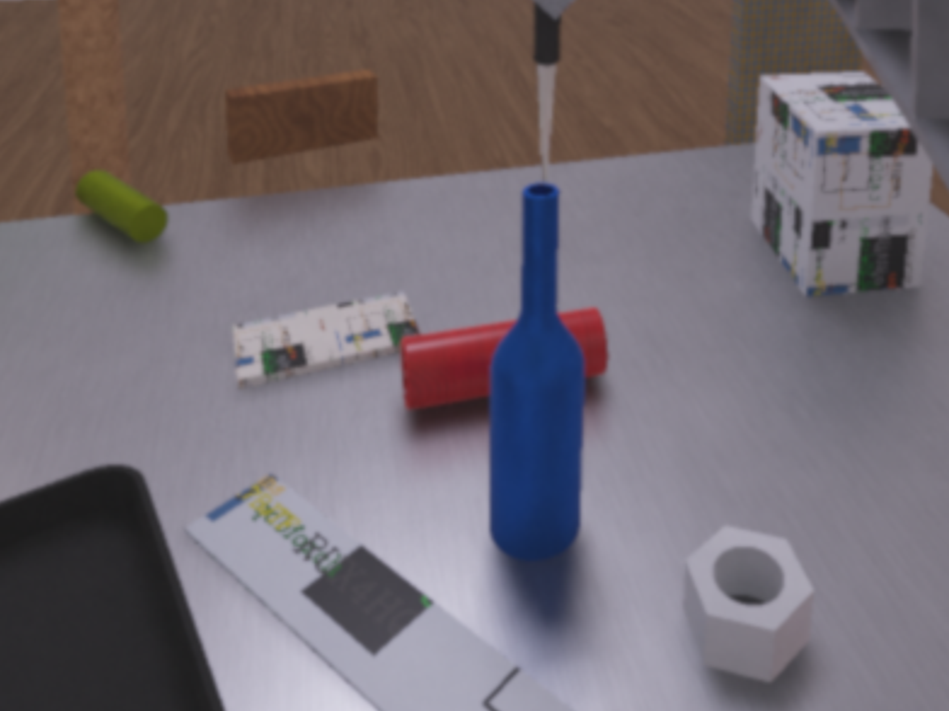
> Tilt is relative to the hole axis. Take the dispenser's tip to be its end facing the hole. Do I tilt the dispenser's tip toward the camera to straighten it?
Yes.
